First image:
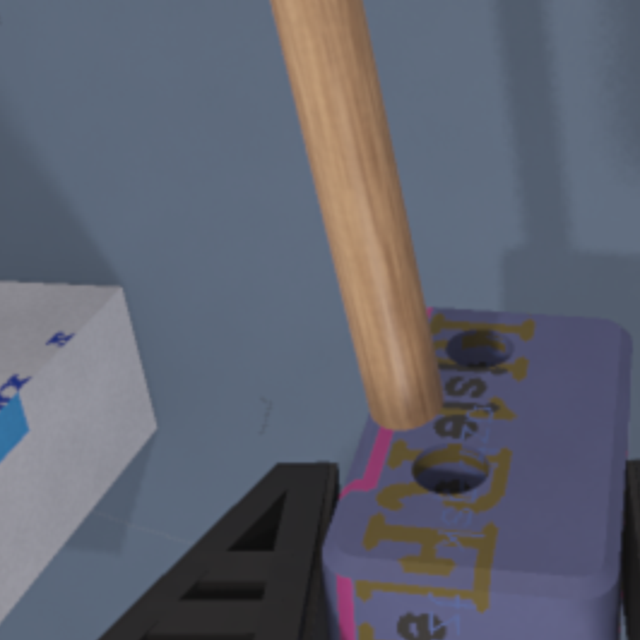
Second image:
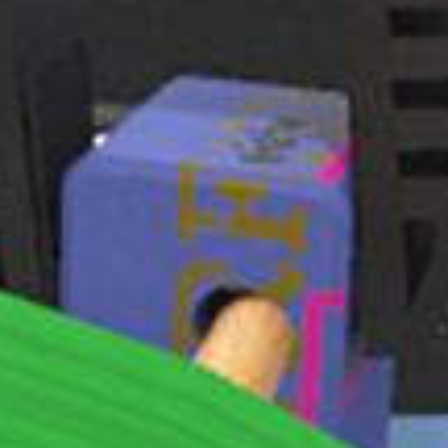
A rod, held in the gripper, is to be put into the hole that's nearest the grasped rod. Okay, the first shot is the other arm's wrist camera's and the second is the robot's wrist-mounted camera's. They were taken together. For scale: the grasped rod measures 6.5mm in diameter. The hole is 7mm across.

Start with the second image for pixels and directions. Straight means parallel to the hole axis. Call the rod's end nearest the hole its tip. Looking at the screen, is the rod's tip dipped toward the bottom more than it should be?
Yes

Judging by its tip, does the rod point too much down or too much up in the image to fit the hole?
down

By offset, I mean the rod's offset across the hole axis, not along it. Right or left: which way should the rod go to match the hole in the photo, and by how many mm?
Left, 4 mm

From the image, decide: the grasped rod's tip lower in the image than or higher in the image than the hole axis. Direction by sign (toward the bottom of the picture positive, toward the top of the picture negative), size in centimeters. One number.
-0.2

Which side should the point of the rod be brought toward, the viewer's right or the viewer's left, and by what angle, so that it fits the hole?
The viewer's right, 7.0°

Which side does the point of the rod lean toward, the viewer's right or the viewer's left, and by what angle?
The viewer's left, 7.0°
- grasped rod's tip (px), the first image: (406, 402)
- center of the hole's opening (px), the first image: (450, 468)
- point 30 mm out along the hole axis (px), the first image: (443, 169)
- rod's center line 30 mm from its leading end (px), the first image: (341, 108)
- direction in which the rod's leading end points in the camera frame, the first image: [0.14, 0.87, 0.47]
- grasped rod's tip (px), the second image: (253, 339)
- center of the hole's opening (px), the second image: (233, 326)
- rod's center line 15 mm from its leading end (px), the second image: (235, 375)
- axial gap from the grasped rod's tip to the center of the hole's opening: 0.8 cm
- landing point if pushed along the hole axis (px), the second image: (273, 310)
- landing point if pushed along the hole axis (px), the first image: (409, 478)
